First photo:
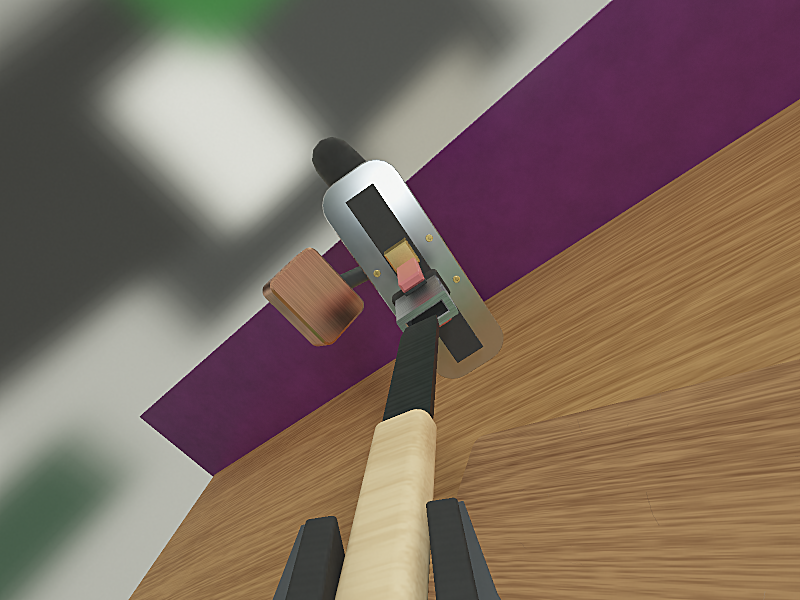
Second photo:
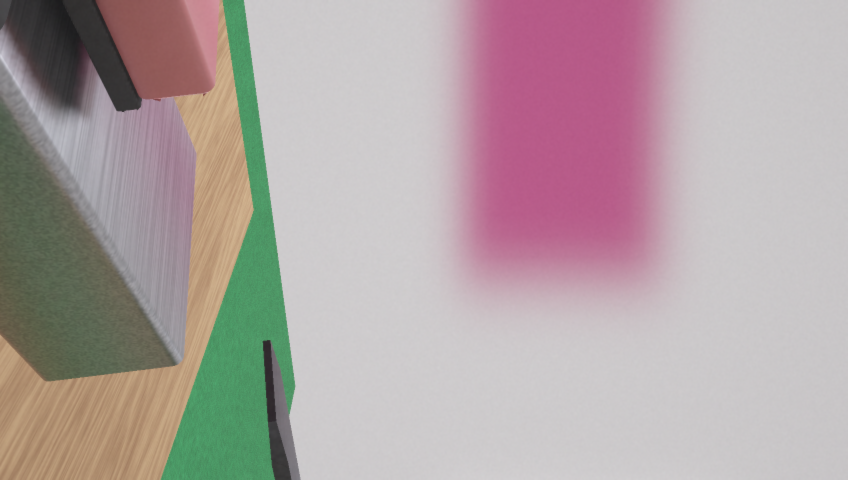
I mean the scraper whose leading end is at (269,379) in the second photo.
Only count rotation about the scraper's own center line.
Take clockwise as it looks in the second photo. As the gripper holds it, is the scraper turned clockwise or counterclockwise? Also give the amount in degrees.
clockwise, 21°

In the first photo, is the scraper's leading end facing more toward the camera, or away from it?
away
